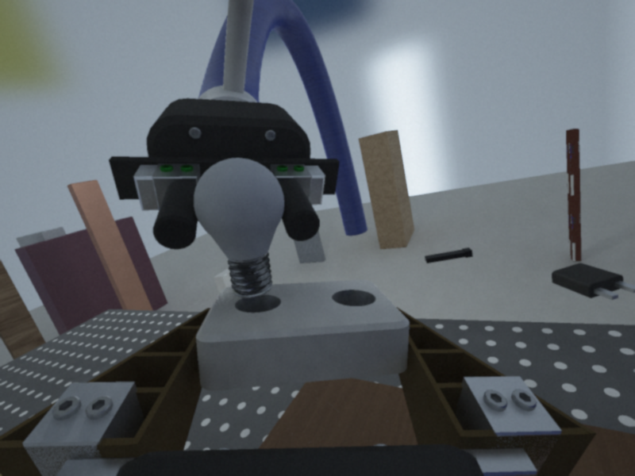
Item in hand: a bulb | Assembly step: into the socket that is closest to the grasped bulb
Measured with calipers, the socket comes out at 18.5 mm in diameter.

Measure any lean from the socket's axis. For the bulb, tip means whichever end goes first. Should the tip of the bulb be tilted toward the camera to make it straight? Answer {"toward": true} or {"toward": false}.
{"toward": true}

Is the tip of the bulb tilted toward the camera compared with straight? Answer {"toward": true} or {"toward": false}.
{"toward": false}

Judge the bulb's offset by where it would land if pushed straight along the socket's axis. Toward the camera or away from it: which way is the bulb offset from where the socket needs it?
Away

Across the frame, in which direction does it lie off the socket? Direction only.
left

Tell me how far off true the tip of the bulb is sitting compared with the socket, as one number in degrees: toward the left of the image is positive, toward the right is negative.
-5°

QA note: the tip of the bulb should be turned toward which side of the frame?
Left

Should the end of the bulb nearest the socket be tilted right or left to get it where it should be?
left
